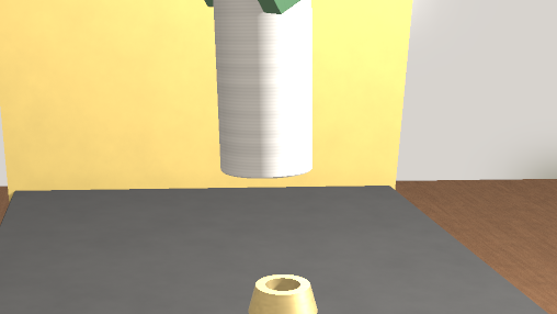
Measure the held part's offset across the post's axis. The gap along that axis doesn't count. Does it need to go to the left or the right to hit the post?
right
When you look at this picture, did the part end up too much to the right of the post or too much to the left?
left
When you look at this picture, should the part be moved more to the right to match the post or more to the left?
right
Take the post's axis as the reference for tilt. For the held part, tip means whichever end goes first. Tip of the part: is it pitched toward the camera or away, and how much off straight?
Toward, 3°
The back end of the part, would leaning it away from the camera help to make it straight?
No
